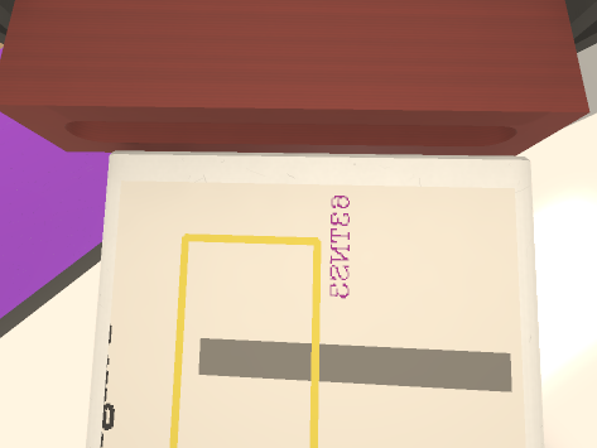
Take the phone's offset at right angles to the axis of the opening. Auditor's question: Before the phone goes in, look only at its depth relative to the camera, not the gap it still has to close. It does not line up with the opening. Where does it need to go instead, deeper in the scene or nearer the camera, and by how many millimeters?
Nearer the camera, 2.9 mm

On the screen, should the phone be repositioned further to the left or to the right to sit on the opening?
It should be repositioned further to the left.

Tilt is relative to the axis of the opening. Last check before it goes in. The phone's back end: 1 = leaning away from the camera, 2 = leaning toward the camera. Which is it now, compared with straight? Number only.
1

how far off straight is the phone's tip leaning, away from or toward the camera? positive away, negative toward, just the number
-11°

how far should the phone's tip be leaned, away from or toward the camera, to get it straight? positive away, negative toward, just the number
+11°
